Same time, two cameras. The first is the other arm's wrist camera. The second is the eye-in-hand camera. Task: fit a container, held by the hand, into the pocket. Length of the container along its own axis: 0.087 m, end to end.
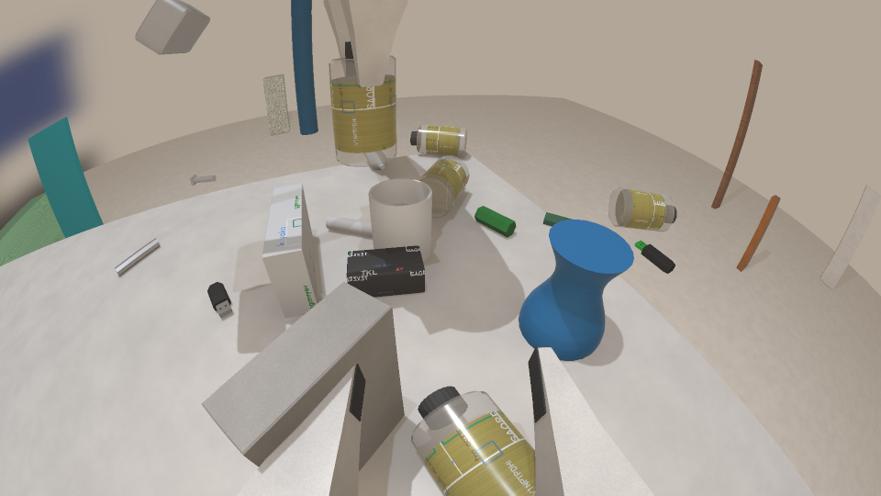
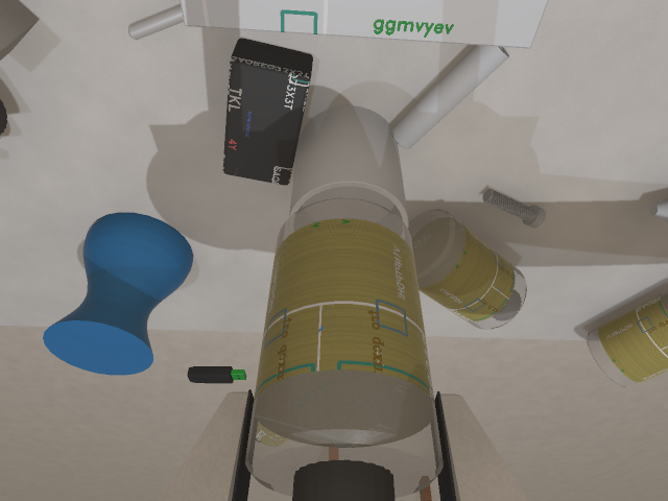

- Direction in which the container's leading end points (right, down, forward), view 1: [-0.03, 0.81, 0.59]
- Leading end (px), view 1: (366, 156)
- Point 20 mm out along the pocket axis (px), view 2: (348, 262)
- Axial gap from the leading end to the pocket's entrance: 35.7 mm
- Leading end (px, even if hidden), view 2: (344, 245)
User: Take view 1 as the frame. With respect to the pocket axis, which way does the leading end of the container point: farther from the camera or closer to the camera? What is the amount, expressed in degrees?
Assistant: 0°
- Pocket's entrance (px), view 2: (348, 229)
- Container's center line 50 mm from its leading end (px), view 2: (343, 378)
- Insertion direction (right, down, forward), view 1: [-0.03, 0.81, 0.59]
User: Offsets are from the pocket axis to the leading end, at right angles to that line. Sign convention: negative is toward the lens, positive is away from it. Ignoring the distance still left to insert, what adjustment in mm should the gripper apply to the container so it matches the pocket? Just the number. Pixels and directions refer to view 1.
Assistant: 8.7
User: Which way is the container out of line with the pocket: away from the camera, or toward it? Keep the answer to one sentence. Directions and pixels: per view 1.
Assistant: It is out of line toward the camera.
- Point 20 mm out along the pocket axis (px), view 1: (399, 169)
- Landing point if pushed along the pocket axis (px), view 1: (369, 198)
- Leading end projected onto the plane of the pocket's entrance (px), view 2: (344, 181)
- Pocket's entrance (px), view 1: (400, 191)
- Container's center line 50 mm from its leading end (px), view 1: (363, 91)
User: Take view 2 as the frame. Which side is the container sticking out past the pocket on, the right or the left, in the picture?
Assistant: left
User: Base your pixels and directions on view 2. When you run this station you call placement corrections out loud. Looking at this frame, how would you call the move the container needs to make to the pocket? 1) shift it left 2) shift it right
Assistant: 2
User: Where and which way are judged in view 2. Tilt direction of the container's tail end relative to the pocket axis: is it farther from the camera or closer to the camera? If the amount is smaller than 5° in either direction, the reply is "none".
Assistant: none
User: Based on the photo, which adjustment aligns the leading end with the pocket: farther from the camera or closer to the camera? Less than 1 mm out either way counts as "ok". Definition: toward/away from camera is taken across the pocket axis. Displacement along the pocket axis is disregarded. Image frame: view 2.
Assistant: Farther
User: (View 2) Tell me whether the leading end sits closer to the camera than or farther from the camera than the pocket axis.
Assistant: Closer
